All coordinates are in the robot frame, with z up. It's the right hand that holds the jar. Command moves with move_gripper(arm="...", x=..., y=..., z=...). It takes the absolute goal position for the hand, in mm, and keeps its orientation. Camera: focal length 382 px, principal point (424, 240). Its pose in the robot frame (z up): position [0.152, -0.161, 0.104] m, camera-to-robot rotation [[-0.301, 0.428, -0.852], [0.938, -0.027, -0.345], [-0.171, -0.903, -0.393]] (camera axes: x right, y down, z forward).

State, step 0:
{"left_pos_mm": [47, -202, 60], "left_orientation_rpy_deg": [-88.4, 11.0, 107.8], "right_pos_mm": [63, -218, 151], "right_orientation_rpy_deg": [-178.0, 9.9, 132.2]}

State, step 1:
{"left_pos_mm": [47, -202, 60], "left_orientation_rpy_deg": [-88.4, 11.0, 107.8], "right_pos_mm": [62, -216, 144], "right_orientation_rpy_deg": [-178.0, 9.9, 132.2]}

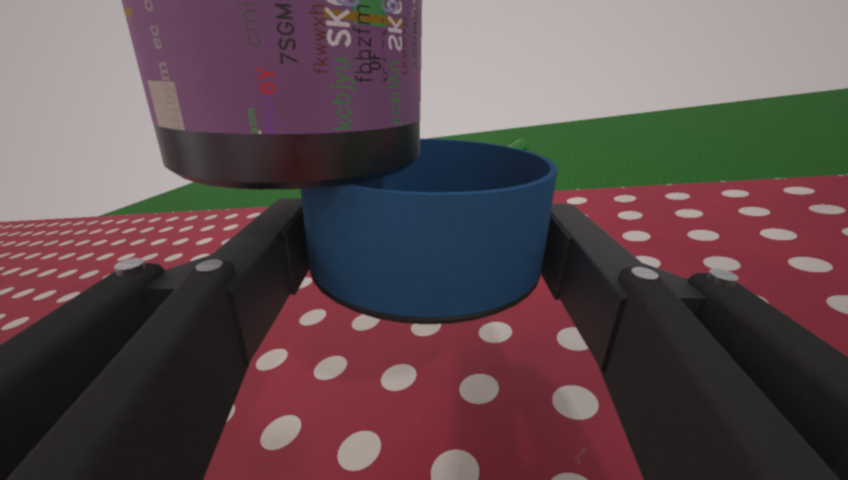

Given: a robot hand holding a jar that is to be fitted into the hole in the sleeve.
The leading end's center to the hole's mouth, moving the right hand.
move_gripper(arm="right", x=47, y=-186, z=137)

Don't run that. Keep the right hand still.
move_gripper(arm="right", x=62, y=-216, z=144)
